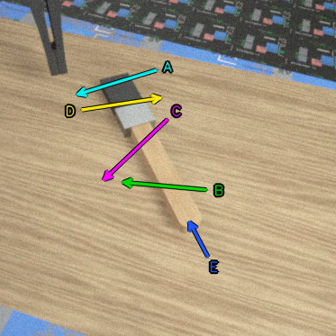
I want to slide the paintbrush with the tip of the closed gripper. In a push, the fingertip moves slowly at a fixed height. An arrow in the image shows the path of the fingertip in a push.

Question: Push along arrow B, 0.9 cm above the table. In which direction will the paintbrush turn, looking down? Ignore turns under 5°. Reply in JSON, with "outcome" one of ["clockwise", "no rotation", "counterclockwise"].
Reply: {"outcome": "clockwise"}
